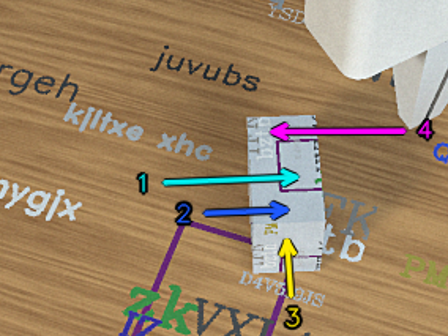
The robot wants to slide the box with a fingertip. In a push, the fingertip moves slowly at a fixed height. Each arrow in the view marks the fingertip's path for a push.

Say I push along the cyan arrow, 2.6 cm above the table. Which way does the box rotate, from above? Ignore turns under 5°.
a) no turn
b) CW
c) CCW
b
